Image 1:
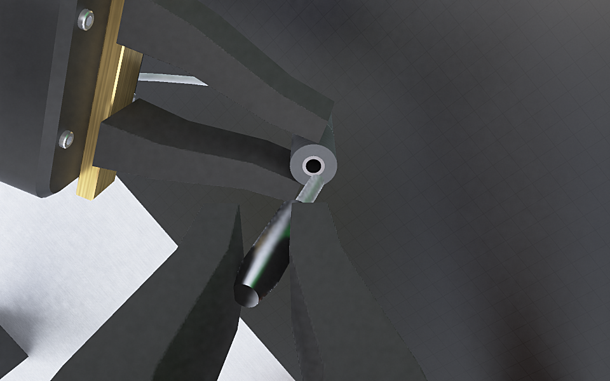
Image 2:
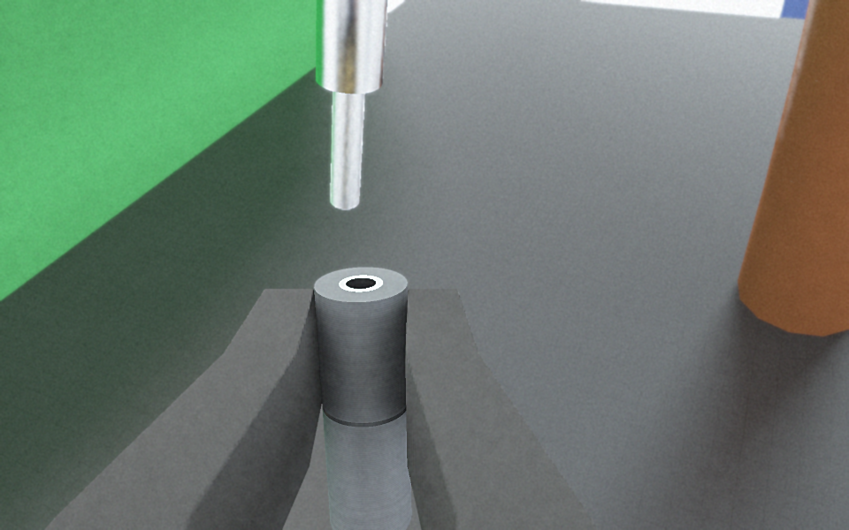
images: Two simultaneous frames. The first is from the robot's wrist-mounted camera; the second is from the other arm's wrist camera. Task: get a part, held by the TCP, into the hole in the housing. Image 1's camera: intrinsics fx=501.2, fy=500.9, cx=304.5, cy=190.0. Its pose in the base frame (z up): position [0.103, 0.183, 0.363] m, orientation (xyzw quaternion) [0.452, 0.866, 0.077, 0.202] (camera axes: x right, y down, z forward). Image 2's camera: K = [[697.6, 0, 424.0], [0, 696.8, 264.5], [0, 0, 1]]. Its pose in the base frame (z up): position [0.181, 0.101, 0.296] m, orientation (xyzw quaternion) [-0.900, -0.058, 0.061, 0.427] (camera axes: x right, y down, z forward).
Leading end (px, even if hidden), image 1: [317, 180]
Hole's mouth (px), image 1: [313, 166]
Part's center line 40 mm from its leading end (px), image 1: [259, 272]
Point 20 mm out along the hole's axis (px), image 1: [314, 201]
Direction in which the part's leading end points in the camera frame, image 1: [0.30, -0.46, 0.83]
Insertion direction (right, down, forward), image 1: [0.01, -0.48, 0.87]
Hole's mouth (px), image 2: [361, 283]
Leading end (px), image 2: [344, 204]
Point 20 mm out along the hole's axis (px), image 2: [355, 144]
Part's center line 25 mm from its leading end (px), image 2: [351, 22]
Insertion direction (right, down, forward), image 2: [0.01, 0.94, 0.35]
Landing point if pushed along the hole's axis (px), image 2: [348, 282]
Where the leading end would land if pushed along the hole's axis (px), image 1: [316, 160]
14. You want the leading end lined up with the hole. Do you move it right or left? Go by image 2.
Right
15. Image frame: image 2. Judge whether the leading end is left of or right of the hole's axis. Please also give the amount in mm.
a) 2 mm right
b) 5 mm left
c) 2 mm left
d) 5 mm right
c
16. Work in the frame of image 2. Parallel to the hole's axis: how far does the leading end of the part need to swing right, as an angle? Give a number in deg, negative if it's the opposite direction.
+4.4
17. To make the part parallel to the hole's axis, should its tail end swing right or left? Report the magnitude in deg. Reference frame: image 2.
Left, 4.4°
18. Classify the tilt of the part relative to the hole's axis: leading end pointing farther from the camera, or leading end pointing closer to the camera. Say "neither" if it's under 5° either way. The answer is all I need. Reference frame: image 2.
Farther
